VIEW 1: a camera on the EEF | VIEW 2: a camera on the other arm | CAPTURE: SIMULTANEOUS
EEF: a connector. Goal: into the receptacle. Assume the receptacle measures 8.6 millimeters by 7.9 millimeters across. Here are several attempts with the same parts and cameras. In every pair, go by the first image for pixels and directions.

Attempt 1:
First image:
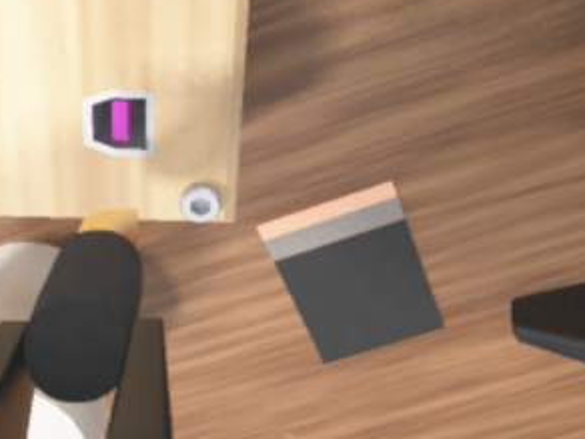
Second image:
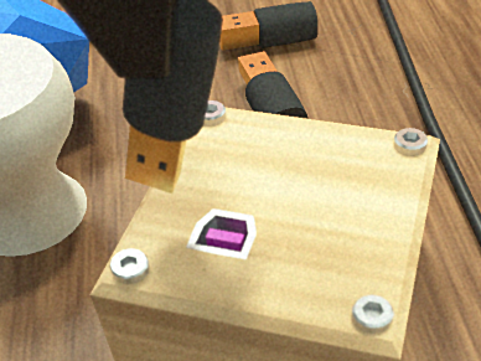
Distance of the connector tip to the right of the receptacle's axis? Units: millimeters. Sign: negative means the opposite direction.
2.5
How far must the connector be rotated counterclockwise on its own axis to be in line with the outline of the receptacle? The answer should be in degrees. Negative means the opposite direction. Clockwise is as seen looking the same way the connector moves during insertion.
-3
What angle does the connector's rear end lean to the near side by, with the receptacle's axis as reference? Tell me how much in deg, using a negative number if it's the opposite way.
16

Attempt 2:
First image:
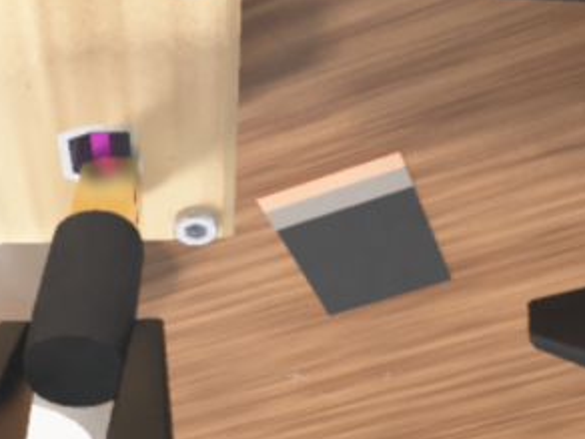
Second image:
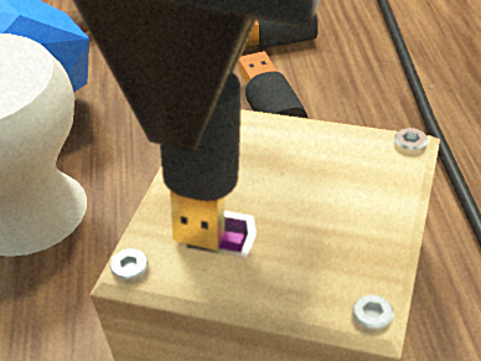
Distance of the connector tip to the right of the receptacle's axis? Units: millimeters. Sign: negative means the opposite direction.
1.9
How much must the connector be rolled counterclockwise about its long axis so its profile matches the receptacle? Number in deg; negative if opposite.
-1
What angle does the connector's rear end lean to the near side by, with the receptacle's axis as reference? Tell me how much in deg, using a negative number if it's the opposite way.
4

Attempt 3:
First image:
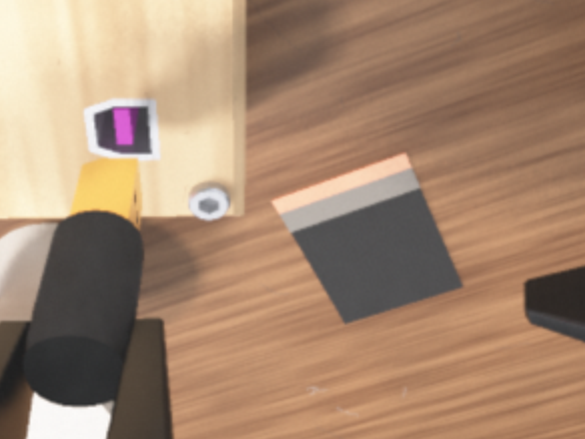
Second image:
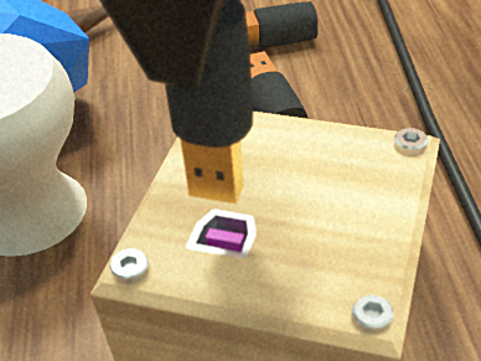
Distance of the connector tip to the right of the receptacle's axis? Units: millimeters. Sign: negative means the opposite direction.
0.0
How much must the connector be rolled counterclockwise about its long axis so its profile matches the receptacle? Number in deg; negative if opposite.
0
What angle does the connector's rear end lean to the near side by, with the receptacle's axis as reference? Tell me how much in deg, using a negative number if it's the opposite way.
0

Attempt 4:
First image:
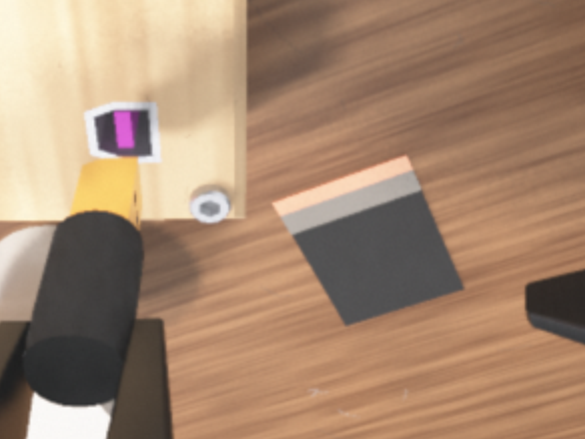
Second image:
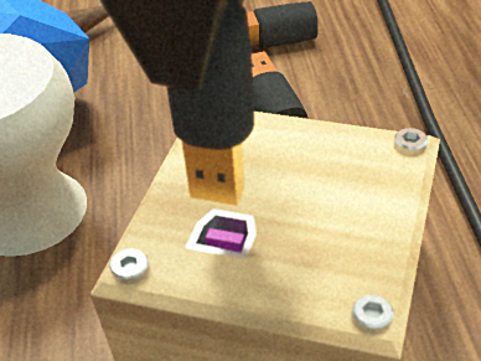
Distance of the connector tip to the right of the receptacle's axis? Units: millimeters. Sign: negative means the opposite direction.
-0.2
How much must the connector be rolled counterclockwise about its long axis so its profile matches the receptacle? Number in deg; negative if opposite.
0
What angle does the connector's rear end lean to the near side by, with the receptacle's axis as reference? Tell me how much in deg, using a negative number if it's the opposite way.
0

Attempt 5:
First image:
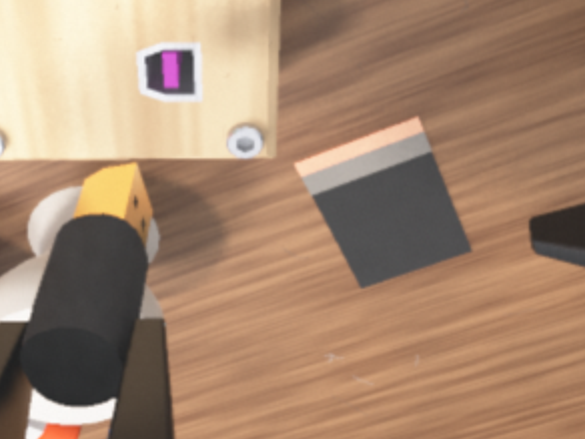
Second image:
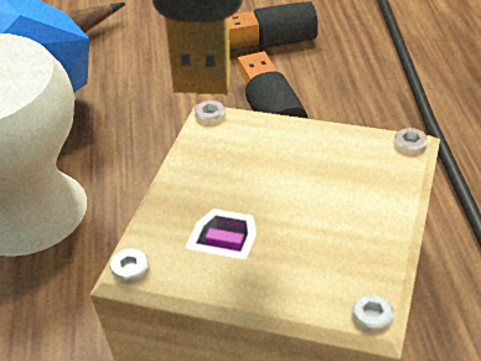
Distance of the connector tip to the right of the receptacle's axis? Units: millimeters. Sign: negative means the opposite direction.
-4.5
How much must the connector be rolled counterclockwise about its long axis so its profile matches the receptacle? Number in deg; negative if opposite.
-12
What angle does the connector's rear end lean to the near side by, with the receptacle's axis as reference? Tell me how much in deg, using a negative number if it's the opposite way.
2

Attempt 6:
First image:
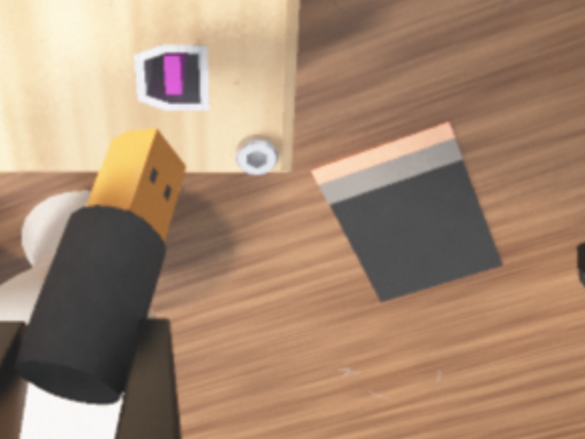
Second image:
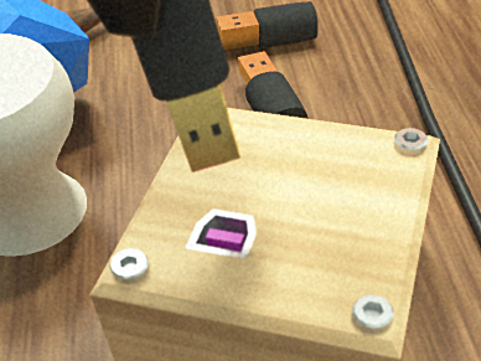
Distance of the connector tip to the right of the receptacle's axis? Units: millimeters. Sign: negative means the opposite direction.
-1.6
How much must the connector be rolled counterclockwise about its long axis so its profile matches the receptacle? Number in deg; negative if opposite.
-22
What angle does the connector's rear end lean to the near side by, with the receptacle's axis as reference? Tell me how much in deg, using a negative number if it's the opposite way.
-19
